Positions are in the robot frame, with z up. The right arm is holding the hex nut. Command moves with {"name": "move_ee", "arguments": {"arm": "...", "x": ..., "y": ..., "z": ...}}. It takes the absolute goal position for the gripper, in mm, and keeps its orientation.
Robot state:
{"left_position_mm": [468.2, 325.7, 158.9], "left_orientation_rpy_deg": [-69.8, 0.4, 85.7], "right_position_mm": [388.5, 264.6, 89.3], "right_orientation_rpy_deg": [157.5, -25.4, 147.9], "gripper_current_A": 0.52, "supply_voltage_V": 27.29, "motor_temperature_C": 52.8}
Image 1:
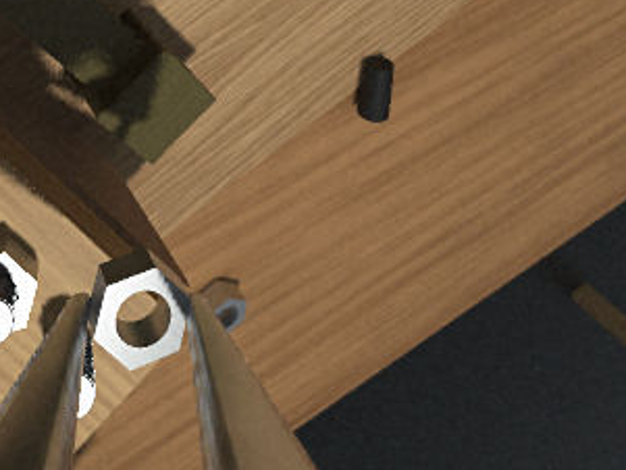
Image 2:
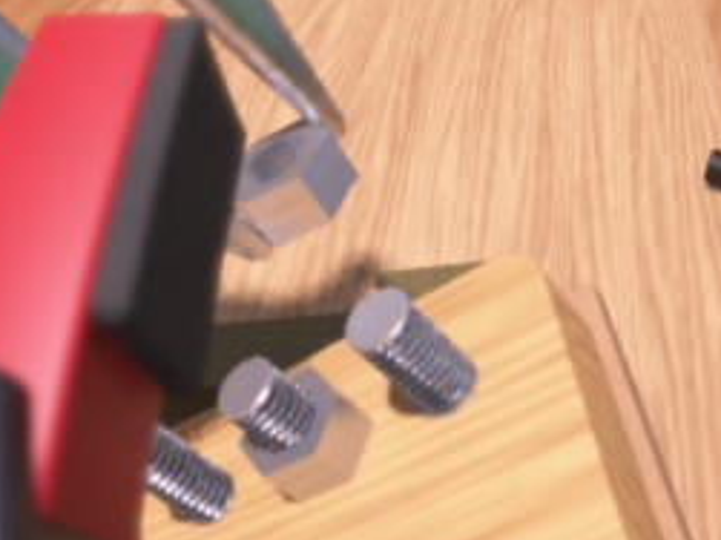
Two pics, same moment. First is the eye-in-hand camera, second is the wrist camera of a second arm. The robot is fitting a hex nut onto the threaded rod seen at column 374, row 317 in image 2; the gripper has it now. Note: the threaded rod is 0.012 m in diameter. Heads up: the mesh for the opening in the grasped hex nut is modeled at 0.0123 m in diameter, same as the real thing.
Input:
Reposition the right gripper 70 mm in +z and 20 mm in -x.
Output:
{"name": "move_ee", "arguments": {"arm": "right", "x": 368.5, "y": 264.6, "z": 159.3}}
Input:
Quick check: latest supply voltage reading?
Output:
27.29 V
